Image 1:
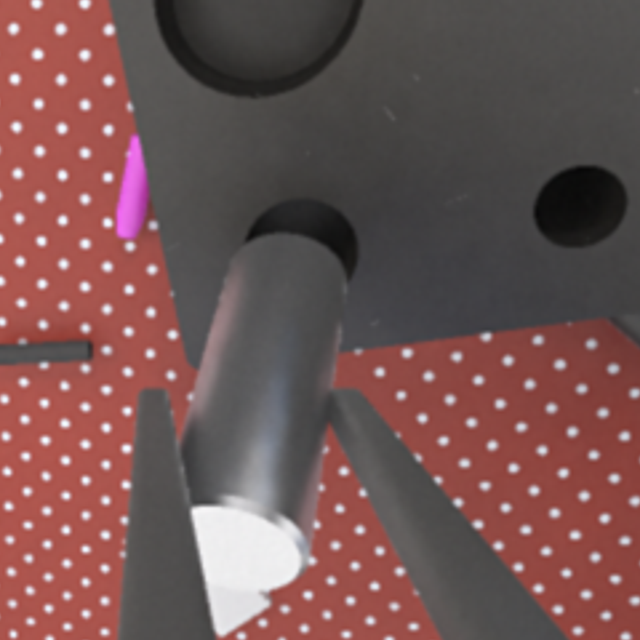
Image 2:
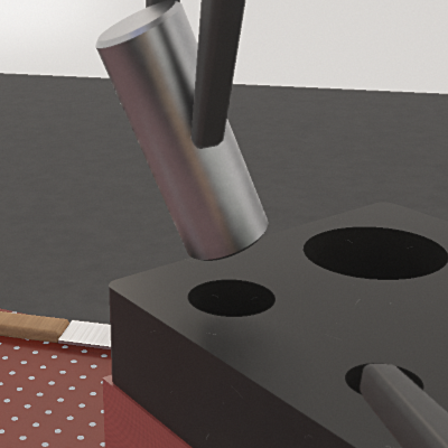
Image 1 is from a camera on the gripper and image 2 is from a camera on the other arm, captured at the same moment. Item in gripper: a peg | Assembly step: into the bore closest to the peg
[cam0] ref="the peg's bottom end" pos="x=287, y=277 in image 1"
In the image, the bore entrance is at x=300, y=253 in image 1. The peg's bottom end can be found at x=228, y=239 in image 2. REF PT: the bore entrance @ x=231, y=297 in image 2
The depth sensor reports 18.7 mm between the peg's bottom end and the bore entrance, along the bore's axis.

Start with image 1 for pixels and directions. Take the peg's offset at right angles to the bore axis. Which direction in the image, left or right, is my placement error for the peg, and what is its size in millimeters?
Left, 3.0 mm
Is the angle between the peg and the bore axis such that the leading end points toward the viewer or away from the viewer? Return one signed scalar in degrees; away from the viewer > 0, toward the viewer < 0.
-21
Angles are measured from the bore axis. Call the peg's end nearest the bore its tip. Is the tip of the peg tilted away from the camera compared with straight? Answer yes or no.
no
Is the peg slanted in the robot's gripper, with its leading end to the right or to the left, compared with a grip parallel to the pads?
Right
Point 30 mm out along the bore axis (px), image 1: x=301, y=293
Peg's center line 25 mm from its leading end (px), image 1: x=270, y=353
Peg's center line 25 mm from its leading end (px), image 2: x=199, y=170
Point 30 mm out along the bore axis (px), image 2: x=234, y=208
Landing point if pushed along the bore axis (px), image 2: x=226, y=293
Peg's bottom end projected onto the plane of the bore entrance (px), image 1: x=287, y=253
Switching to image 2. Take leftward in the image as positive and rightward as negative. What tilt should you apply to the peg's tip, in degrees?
22°
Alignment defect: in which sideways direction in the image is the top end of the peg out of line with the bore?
Left
